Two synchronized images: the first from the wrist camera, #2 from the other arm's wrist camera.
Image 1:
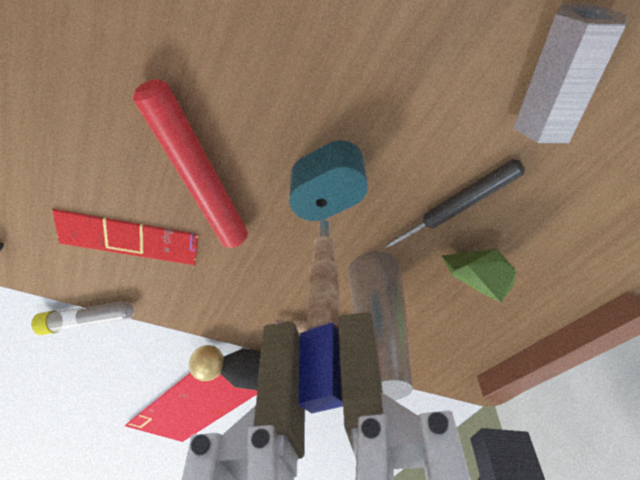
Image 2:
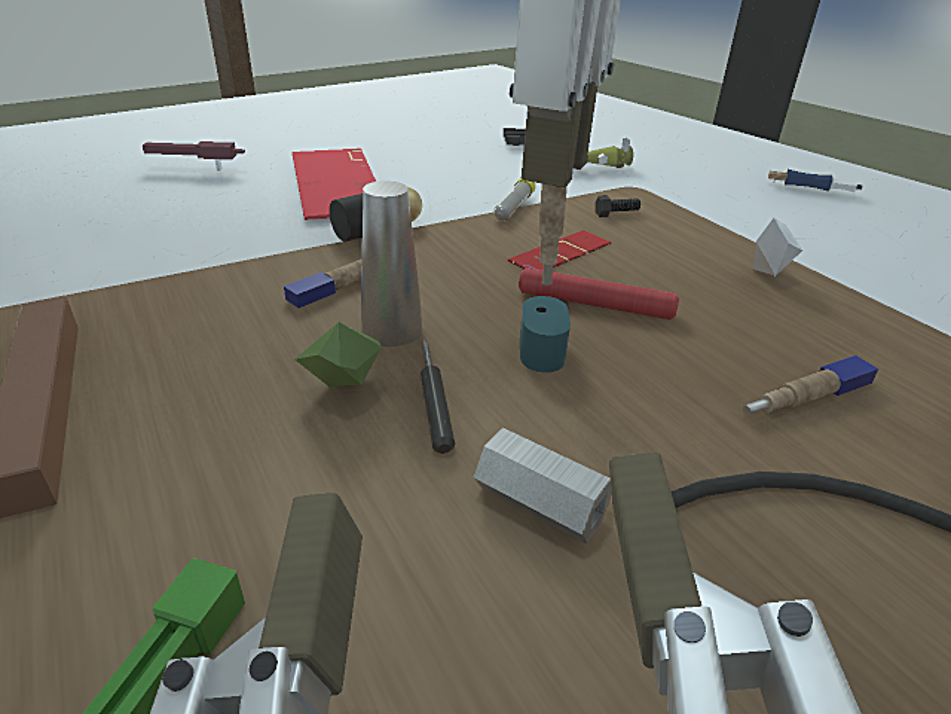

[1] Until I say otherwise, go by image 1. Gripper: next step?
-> Tilt the gripped piece's back end 3° toward the camera, pivoting on its tip. Shift the gripped piece 1 mm left and 2 mm away from the camera. Then push it straight in.
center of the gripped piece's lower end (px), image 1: (324, 223)
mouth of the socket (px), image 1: (321, 202)
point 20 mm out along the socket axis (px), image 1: (322, 236)
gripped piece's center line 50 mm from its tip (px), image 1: (322, 340)
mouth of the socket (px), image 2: (541, 309)
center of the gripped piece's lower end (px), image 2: (546, 282)
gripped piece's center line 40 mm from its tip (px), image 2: (553, 191)
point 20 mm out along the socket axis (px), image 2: (545, 269)
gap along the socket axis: 14 mm
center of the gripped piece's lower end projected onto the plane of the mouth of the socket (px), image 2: (543, 311)
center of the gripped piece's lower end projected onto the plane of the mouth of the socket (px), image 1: (323, 199)

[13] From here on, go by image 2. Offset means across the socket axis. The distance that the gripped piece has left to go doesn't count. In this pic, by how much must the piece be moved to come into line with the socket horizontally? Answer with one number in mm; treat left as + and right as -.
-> +1 mm
